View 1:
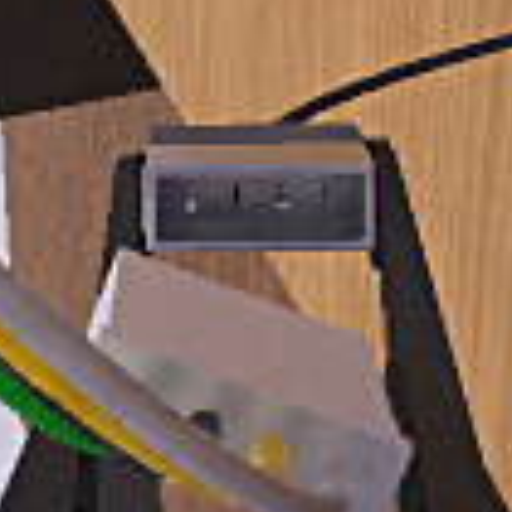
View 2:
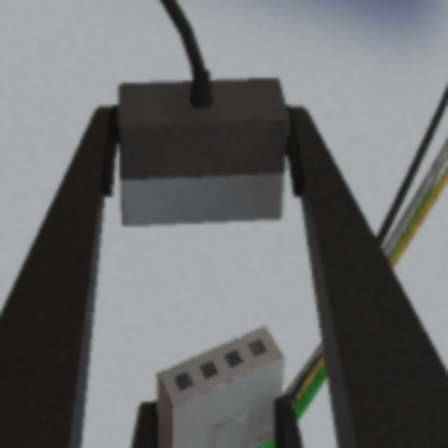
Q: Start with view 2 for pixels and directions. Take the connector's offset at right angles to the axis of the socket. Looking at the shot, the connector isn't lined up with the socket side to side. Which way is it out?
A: Right

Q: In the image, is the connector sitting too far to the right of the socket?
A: Yes

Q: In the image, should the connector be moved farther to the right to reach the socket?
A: No

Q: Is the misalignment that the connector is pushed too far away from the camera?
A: Yes

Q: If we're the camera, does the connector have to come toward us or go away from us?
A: toward us

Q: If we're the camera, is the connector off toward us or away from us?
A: away from us
